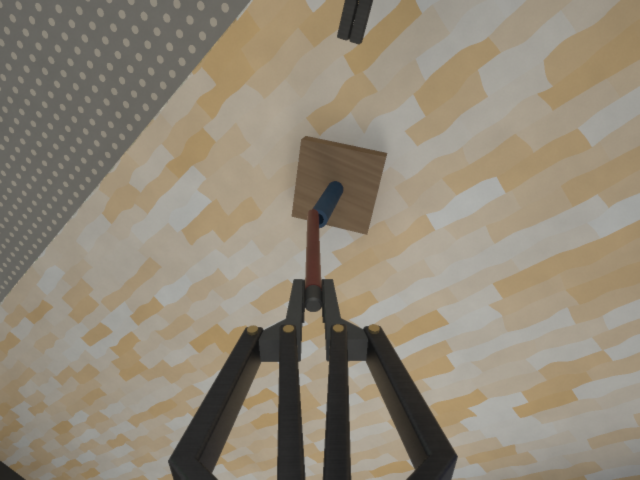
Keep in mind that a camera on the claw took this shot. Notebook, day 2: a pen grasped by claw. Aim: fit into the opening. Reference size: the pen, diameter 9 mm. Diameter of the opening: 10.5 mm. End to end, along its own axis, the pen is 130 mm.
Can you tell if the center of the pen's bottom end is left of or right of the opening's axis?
Left
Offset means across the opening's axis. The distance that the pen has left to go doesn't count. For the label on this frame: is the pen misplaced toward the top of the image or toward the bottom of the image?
Top
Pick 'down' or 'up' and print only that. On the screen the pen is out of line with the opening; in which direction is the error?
up
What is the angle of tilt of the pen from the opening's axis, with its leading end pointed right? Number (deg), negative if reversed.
-14
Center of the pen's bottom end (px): [312, 208]
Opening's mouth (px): [317, 219]
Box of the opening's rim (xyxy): [311, 213, 323, 224]
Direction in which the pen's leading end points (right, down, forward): [-0.02, -0.45, 0.89]
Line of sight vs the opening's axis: 27 degrees
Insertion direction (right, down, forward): [0.23, -0.44, 0.87]
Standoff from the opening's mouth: 1.8 mm
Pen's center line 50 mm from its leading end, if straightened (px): [295, 235]
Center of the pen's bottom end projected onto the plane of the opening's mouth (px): [313, 208]
